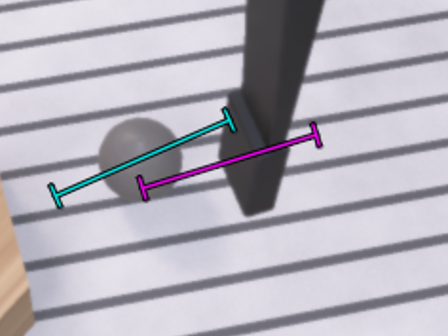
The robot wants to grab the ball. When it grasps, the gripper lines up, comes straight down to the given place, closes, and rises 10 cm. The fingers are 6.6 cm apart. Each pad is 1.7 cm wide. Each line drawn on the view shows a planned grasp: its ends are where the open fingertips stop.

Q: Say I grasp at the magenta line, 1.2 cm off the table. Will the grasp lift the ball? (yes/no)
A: no
